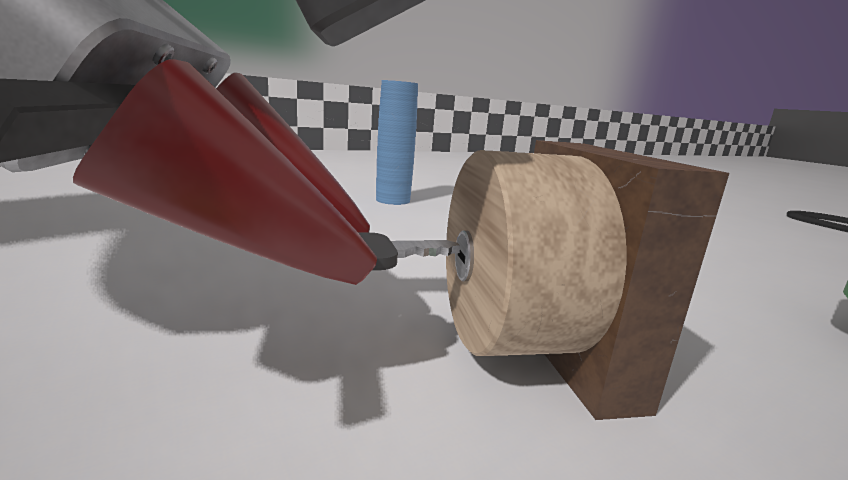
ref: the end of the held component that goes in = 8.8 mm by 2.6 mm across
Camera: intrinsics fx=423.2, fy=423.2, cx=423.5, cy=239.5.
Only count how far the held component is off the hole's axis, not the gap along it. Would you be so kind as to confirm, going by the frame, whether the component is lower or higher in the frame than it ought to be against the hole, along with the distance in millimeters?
Higher, 3 mm

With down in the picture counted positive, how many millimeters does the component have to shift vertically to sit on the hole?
3 mm

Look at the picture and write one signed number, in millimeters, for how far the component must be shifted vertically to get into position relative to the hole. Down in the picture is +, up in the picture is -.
+3 mm

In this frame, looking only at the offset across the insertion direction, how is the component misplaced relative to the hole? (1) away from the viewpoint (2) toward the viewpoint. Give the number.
2

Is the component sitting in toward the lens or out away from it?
in

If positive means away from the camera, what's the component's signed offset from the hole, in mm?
-3 mm

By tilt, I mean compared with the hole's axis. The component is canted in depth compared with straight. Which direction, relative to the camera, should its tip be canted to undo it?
Toward the camera

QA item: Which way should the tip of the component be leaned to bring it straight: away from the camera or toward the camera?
The tip should be leaned 6° toward the camera.

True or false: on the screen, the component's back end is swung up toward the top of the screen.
False
